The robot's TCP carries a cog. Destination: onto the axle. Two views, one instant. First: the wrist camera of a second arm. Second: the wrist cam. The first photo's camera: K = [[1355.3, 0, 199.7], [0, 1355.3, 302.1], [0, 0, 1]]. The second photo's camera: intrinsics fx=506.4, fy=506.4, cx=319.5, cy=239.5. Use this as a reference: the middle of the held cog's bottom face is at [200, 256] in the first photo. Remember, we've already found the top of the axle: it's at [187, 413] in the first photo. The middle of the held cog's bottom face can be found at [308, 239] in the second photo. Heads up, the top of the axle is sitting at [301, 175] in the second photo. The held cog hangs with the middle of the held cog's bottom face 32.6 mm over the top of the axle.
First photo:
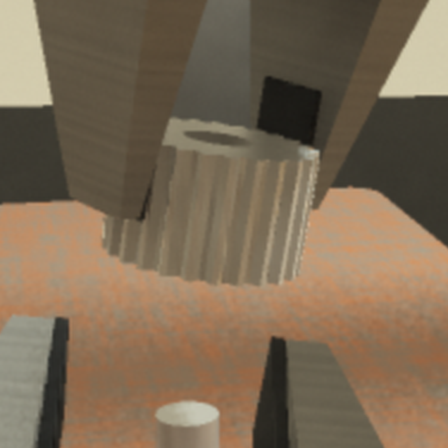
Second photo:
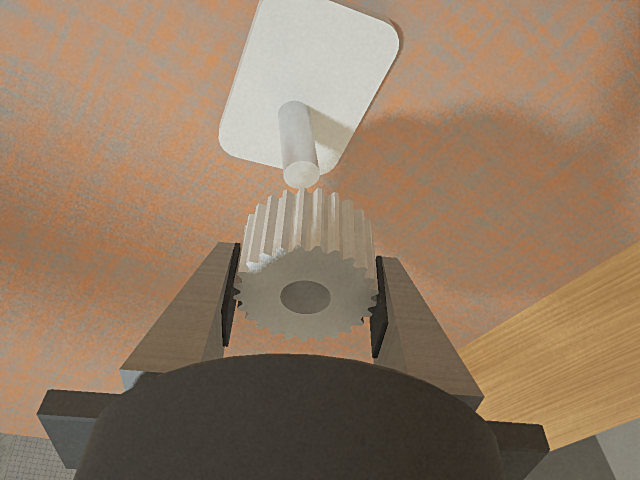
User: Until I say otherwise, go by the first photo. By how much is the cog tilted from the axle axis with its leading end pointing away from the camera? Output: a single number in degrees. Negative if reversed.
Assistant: -1

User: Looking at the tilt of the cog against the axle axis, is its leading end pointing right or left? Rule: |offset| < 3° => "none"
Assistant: left

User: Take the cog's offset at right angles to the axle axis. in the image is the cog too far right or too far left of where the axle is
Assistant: too far right

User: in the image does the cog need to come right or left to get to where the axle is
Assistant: left

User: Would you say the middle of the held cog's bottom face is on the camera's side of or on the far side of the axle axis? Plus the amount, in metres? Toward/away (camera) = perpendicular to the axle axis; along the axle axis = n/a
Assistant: camera's side, 0.0020 m

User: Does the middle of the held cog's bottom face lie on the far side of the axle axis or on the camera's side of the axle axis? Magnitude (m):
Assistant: camera's side, 0.0020 m
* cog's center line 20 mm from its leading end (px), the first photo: [216, 152]
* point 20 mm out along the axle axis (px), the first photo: [185, 317]
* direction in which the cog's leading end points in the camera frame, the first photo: [-0.15, 0.95, 0.28]
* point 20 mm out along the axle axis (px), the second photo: [307, 217]
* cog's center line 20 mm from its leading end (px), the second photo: [306, 290]
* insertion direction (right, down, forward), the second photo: [-0.11, -0.74, 0.66]
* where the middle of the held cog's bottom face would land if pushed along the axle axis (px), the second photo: [299, 167]
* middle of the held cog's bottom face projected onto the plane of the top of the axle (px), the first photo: [202, 417]

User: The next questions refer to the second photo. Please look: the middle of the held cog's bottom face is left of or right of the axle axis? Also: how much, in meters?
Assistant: left, 0.0004 m

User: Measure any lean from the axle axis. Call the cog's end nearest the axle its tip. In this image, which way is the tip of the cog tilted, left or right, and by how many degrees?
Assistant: Right, 7 degrees

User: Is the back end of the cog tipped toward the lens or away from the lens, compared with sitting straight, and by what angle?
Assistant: Toward the lens, 6°
